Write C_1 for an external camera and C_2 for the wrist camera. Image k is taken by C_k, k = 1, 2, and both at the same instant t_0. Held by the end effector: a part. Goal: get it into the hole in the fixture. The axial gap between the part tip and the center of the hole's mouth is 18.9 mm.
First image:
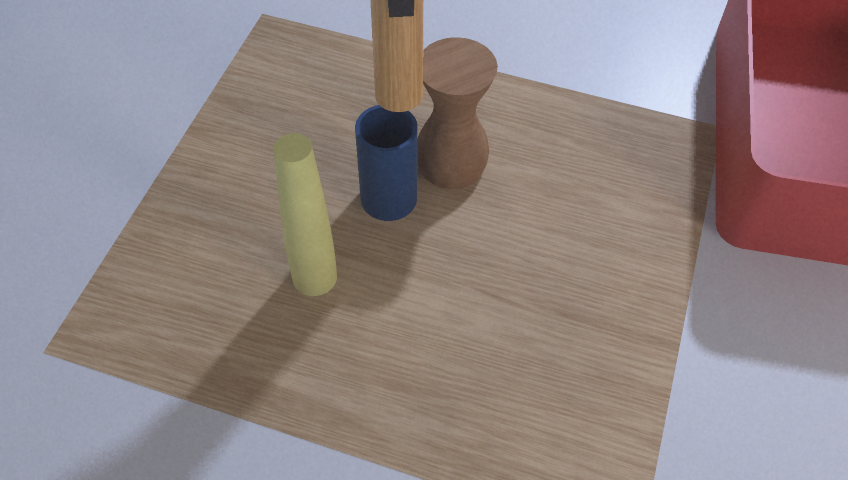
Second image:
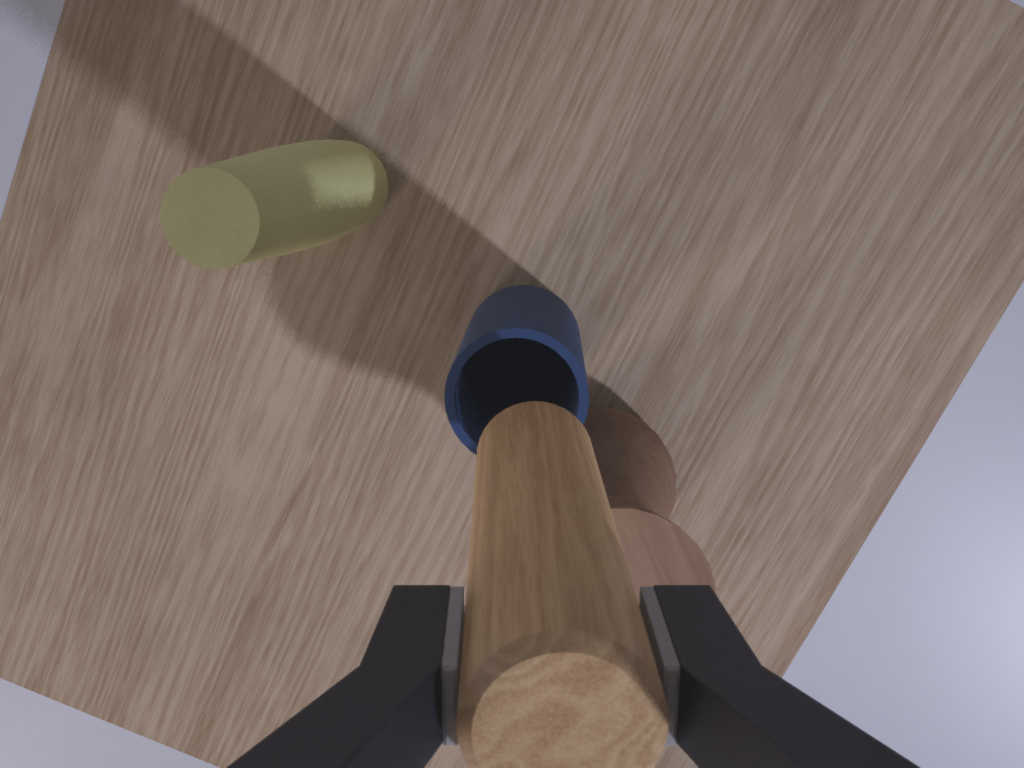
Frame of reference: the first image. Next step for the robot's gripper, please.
Swing the part's tail end 3° toward the camera, pivoting on its leading end. Move the part 0.78 cm left and 0.54 cm toward the camera. Then push it straight in.
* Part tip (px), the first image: [399, 97]
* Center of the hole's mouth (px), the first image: [386, 127]
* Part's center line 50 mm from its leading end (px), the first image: [397, 28]
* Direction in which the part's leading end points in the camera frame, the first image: [-0.01, 0.60, 0.80]
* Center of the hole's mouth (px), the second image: [516, 399]
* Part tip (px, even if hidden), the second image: [534, 454]
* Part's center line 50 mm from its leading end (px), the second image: [543, 544]
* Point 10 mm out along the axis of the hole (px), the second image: [515, 410]
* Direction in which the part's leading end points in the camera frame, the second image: [0.00, -0.26, 0.97]
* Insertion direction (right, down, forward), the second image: [0.05, -0.26, 0.96]
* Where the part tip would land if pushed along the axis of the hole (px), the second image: [535, 429]
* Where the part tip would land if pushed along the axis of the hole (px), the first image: [399, 120]
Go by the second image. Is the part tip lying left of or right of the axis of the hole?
Right
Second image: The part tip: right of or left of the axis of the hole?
Right
